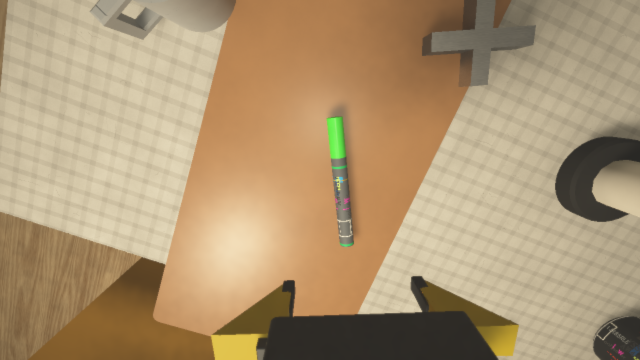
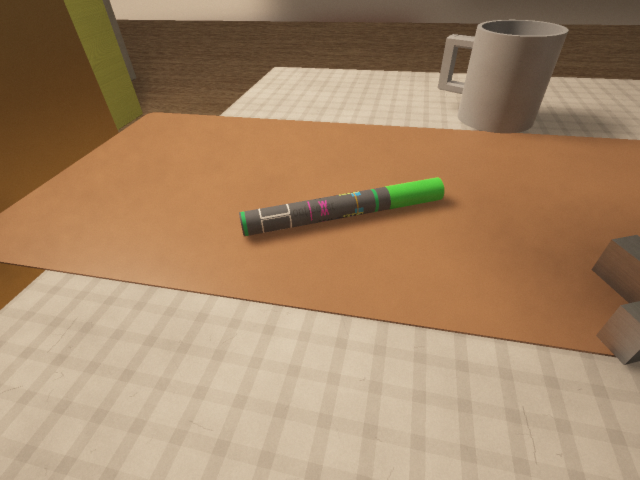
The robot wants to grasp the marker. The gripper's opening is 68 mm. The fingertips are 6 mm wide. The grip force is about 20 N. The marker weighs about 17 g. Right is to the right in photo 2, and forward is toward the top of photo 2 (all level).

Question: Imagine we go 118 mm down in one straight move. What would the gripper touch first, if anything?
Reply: Nothing
